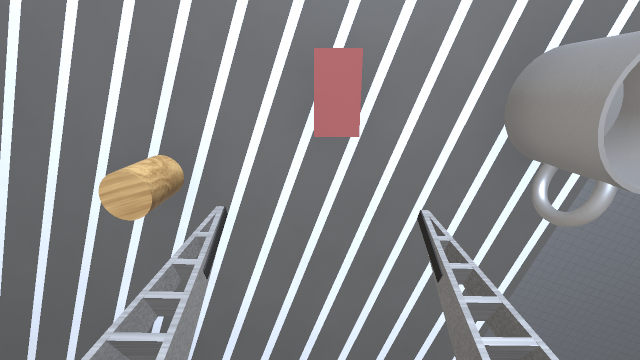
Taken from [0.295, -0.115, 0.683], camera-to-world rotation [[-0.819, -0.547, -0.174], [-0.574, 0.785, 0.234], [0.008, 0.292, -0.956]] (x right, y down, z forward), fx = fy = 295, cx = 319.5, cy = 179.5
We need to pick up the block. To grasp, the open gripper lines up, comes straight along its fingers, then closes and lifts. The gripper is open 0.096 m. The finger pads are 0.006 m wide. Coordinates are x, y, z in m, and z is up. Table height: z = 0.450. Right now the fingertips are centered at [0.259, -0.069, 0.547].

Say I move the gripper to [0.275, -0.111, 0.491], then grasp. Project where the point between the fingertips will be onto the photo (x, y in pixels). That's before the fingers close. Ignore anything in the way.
[338, 113]

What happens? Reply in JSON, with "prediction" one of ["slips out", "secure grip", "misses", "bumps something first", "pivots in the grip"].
{"prediction": "misses"}
